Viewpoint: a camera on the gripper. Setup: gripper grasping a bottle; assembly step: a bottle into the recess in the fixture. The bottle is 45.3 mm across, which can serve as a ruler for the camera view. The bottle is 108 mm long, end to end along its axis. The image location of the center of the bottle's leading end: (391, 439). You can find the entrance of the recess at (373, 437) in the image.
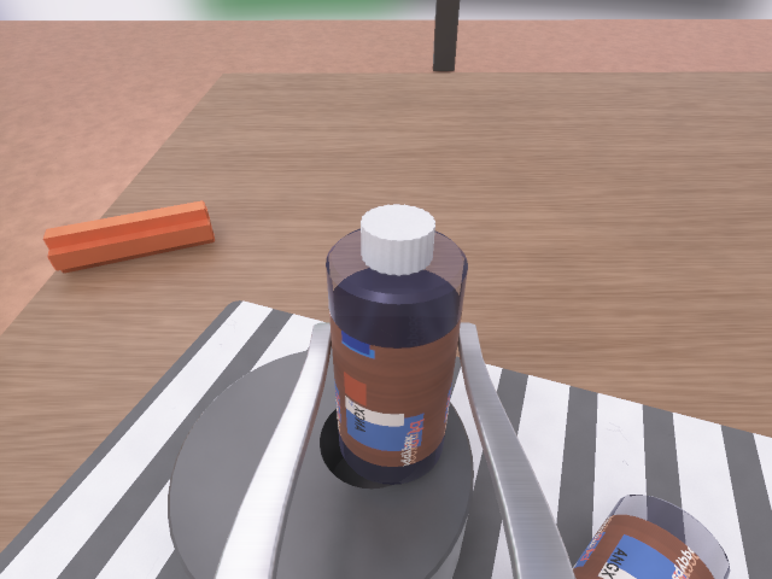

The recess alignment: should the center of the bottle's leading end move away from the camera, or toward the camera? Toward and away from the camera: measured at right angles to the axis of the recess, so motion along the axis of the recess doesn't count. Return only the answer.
Away
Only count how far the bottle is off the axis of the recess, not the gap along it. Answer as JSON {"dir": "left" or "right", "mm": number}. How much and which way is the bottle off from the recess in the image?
{"dir": "right", "mm": 8.0}
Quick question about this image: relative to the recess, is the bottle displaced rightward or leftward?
It's displaced rightward.
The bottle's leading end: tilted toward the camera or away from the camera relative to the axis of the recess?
Toward
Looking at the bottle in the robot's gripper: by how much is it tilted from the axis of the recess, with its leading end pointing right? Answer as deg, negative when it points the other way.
-1
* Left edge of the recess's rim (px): (319, 439)
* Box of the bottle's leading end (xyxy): [344, 402, 438, 482]
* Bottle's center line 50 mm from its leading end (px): (394, 357)
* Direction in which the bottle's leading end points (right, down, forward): [-0.02, 0.80, 0.60]
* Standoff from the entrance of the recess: 1.6 mm
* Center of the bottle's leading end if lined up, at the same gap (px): (373, 435)
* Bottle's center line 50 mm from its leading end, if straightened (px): (390, 364)
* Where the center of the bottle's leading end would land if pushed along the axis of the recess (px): (391, 441)
